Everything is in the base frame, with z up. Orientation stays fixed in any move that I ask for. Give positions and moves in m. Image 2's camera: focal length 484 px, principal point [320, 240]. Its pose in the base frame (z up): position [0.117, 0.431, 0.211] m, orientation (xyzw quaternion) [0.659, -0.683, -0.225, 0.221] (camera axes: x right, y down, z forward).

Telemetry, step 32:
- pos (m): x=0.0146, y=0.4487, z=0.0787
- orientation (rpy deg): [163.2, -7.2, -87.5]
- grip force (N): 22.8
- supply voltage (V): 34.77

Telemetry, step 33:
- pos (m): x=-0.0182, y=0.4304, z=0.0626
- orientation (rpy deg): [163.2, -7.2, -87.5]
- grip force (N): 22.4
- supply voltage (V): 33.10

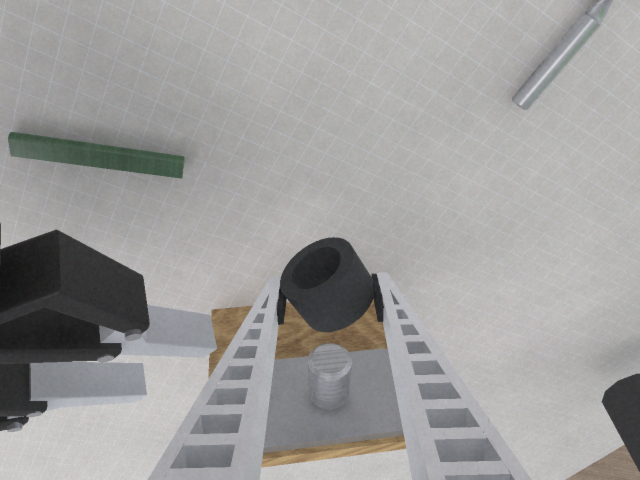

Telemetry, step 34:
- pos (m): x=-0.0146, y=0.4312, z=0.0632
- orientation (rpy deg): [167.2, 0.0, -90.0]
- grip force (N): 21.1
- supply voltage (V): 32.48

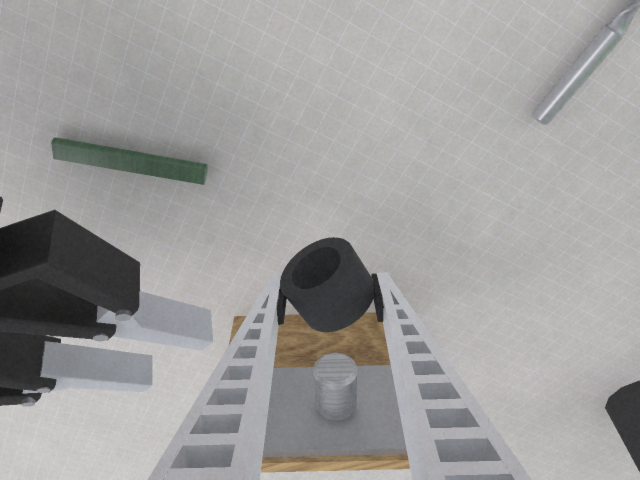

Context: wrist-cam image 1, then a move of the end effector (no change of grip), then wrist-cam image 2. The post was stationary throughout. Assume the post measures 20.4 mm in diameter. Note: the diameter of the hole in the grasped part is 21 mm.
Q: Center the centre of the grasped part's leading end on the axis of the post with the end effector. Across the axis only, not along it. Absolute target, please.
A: x=-0.0146, y=0.4335, z=0.0601
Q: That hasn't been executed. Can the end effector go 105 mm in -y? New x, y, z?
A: x=-0.0146, y=0.3262, z=0.0632
